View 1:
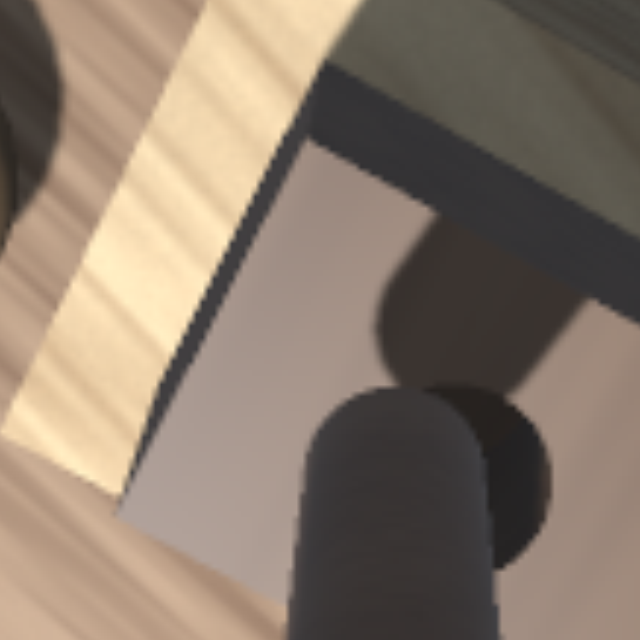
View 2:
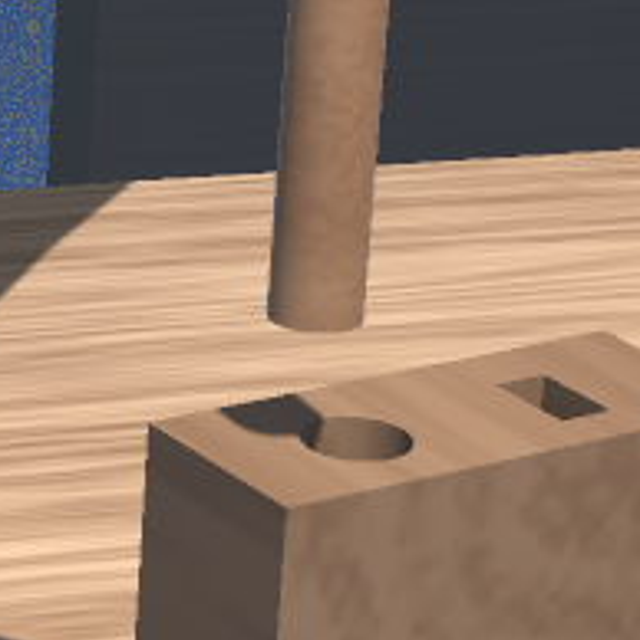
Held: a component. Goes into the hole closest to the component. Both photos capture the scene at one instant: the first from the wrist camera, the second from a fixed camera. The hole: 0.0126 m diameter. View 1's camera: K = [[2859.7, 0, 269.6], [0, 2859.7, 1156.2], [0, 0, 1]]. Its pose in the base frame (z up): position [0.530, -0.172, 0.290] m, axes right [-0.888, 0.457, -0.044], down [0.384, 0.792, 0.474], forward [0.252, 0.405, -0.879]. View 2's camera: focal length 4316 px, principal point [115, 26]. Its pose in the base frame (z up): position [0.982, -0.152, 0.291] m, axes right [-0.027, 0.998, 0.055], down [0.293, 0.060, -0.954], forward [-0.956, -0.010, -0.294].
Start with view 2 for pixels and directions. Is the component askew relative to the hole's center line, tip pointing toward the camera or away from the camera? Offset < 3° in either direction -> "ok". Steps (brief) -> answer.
Tip at [315, 316]
30 mm back along its center line: [335, 49]
If it were straight, that would be at [334, 50]
The difference has a component of 0.4 px away from the camera
At about 2.81 px/mm, that's 0.4 / 2.81 = 0.1 mm
Its back end leans asin(0.1 / 30) = 0° that way
Final answer: ok

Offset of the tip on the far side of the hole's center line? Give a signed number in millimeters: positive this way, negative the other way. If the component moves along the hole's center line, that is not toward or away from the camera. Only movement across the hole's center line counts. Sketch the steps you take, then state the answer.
View 2: tip at [315, 316], hole at [356, 439]
View 1: tip at [393, 477], hole at [452, 485]
Let g be the gap along the axis, d the offset away from view 2's camera, and s the offset to the right in view 2
s ≈ -5.4 mm
In view 2 it looks 12.7 mm out along the axis: 0.92 g + 0.38 d = 12.7
In view 1 it looks -3.3 mm across the axis (right is positive): 0.94 d + 0.35 s = -3.3
Solving: g = 14.4 mm, d = -1.5 mm
Final answer: -1.5
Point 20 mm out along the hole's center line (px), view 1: [456, 580]
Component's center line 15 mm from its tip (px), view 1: [393, 552]
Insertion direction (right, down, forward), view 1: [0.04, -0.47, 0.88]
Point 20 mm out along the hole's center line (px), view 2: [369, 266]
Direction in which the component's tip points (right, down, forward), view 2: [-0.06, 0.96, 0.29]
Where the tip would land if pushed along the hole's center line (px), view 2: [305, 440]
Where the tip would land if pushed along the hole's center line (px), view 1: [395, 415]

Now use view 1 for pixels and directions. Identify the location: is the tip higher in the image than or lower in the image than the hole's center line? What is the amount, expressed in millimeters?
4.3 mm higher

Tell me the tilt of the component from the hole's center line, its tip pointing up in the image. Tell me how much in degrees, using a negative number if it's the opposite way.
0
